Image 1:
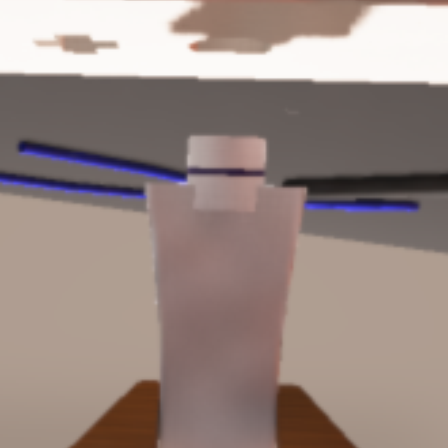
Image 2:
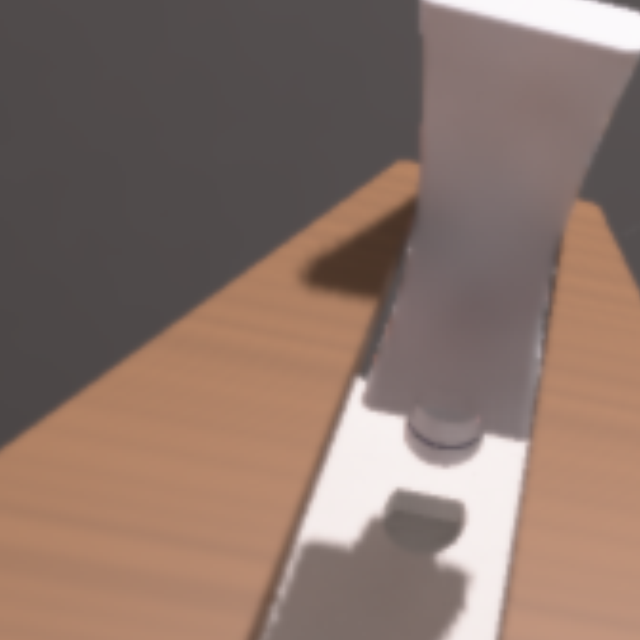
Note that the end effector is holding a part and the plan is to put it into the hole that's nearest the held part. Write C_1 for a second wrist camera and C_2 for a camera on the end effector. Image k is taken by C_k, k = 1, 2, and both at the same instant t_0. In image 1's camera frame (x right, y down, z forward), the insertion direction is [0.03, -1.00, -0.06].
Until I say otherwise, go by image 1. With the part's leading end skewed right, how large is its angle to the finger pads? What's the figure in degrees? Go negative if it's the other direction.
0.4
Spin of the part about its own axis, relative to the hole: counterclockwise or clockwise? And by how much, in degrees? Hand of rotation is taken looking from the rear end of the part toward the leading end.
0.1° clockwise
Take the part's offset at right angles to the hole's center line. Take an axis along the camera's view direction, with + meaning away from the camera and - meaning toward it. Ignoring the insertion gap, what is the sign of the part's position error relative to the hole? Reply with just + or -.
+
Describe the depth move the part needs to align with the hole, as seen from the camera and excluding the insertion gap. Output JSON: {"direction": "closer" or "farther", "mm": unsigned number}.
{"direction": "closer", "mm": 5.7}
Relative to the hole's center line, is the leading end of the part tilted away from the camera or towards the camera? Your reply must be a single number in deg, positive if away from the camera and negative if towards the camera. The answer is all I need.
-7.1
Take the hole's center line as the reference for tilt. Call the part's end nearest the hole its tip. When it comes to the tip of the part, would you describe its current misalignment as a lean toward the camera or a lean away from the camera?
Toward
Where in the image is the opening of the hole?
(230, 47)
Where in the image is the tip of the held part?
(227, 137)
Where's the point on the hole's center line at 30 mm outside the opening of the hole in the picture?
(223, 302)
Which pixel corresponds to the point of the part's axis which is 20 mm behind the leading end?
(221, 299)
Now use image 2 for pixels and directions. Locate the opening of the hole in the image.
(424, 516)
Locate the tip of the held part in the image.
(443, 436)
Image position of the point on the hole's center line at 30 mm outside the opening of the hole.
(451, 383)
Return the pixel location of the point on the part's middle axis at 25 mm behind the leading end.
(474, 293)
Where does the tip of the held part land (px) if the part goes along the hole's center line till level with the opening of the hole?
(435, 475)
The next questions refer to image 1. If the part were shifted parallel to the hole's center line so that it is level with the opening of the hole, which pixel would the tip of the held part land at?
(229, 58)
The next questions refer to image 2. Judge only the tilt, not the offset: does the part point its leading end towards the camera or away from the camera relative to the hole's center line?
Towards
